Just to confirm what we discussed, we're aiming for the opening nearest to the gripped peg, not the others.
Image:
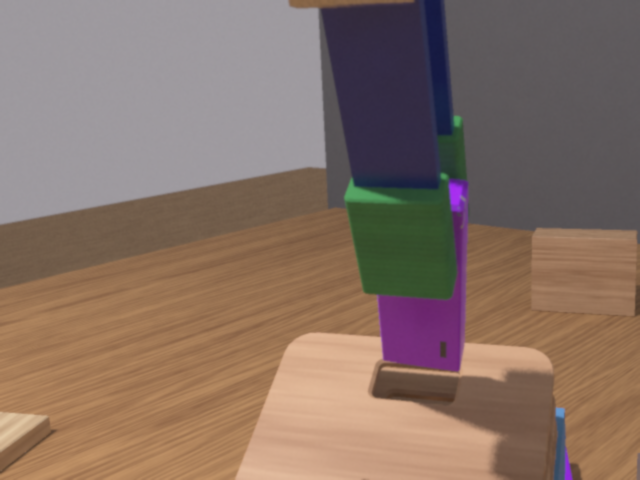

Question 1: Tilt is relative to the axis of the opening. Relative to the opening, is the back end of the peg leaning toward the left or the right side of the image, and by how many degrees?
Toward the right side, 6 degrees

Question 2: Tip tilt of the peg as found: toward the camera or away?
As found, the tip is tilted 4° away from the camera.

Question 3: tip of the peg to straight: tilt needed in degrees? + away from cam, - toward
-4°

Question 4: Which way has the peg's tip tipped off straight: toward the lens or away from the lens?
Away from the lens, by 4°.

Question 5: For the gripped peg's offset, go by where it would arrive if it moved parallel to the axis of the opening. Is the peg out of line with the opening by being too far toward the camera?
Yes

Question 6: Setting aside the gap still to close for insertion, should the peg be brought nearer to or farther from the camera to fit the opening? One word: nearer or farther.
farther

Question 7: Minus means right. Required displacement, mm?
4.2 mm

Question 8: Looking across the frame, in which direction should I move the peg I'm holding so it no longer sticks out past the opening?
To the left.

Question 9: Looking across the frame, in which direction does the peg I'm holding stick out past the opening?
To the right.
